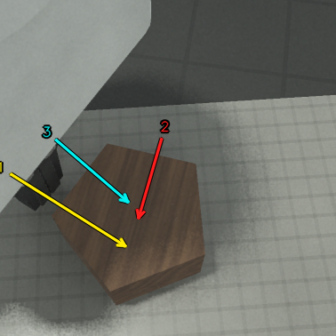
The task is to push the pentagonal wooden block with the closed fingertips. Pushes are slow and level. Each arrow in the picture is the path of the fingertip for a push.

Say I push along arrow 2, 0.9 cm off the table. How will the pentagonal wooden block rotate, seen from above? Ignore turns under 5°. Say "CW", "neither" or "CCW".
neither
